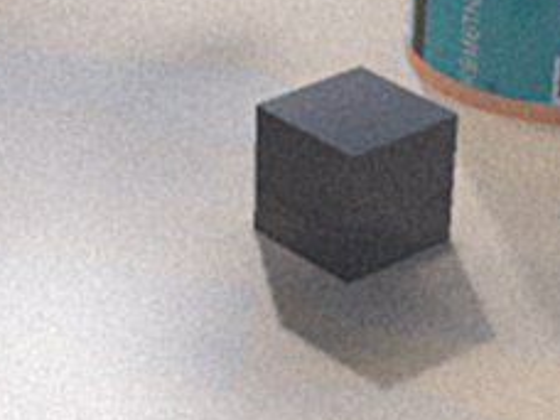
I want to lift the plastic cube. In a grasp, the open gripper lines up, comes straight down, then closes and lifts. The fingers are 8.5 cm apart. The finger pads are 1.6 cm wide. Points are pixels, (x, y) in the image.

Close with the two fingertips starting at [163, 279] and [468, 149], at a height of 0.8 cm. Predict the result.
It's held firmly, and lifts cleanly.
